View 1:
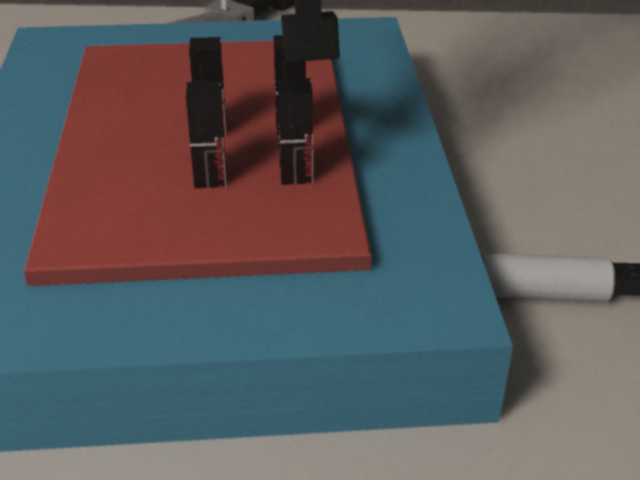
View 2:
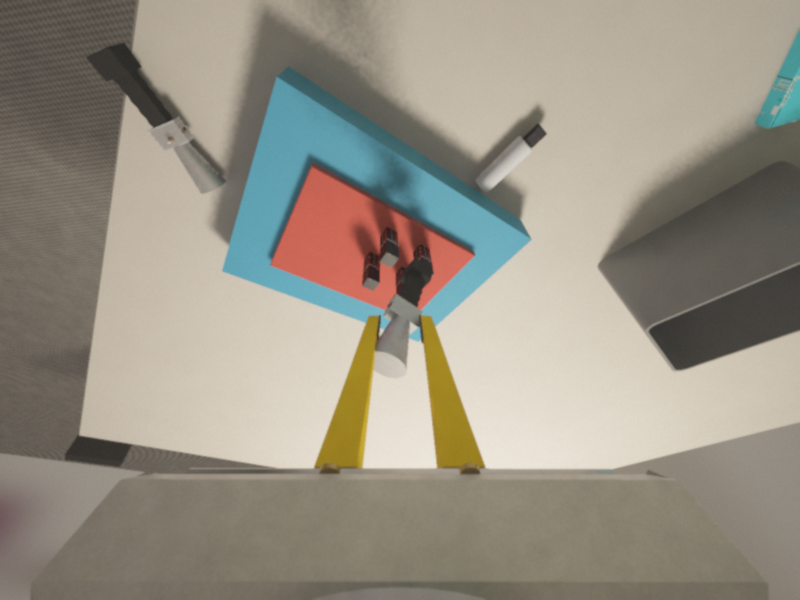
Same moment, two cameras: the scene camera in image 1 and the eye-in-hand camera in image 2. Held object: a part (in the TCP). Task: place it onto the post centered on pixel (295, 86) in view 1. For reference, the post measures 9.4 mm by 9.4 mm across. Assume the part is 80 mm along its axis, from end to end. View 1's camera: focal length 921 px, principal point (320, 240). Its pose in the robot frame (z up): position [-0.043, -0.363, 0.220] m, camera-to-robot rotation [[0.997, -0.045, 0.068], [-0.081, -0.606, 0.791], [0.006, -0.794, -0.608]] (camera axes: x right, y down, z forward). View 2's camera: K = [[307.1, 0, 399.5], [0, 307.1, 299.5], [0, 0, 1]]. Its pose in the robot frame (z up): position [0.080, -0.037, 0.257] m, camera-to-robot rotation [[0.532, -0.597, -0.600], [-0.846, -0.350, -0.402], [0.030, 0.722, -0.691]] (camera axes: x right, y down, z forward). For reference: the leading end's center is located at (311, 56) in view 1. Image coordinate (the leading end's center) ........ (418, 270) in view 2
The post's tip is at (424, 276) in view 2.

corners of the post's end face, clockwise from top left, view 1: (277, 78), (310, 77), (313, 93), (279, 94)
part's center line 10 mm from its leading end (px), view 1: (308, 20)
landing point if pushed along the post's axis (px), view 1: (311, 69)

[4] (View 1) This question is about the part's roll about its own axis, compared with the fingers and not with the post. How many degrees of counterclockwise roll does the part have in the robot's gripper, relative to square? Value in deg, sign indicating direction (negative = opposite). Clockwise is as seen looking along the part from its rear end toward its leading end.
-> -33
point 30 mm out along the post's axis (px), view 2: (428, 308)

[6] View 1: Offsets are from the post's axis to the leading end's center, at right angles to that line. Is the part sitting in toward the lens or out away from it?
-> out

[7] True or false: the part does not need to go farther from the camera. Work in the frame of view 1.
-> True
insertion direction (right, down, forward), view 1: [-0.01, 0.79, 0.61]
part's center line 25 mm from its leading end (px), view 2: (410, 293)

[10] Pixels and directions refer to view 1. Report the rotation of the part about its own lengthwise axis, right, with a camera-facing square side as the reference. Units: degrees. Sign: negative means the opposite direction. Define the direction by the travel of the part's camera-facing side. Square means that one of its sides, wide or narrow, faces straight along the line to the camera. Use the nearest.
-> 3

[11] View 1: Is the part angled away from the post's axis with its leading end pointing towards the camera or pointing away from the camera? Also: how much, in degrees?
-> towards, 16 degrees

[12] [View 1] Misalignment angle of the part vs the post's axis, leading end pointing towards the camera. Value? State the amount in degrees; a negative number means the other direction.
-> 16
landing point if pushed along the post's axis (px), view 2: (417, 266)
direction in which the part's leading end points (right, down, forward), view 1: [0.07, 0.93, 0.37]
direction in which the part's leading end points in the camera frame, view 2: [0.23, -0.63, 0.74]
